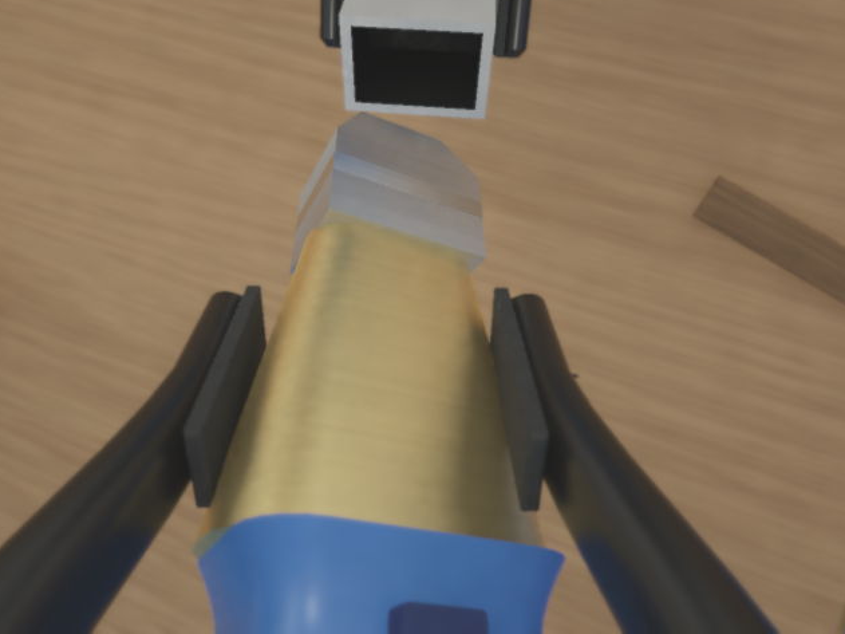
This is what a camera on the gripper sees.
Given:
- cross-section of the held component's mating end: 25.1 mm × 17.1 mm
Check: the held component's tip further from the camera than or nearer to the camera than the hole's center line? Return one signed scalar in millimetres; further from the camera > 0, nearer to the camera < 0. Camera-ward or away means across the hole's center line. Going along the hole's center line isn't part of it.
0
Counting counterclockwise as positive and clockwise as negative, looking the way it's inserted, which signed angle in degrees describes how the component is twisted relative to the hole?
-26.0°
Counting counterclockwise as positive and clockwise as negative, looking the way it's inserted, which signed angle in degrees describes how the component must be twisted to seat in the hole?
26.0°
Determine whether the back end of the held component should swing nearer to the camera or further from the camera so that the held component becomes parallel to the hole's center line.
nearer
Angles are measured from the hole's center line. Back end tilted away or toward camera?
away
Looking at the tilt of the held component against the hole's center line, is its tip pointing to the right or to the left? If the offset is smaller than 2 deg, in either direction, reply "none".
left
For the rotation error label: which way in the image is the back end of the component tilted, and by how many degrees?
Right, 6.1°
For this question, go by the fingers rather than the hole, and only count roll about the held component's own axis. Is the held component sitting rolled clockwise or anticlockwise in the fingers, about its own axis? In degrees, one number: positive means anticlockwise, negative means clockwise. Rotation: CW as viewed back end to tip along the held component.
-26.0
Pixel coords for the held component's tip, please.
(389, 145)
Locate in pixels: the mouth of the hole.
(415, 69)
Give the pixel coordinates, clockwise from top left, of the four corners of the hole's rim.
(350, 25), (483, 33), (475, 110), (354, 102)
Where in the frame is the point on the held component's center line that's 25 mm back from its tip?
(386, 257)
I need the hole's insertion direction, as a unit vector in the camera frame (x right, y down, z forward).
[0.10, -0.71, 0.70]
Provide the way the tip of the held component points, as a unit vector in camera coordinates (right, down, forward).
[0.01, -0.77, 0.64]
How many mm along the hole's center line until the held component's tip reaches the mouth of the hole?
25 mm
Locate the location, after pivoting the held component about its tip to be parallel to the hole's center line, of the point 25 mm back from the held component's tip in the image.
(370, 247)
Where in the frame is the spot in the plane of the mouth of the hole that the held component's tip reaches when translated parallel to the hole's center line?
(403, 69)
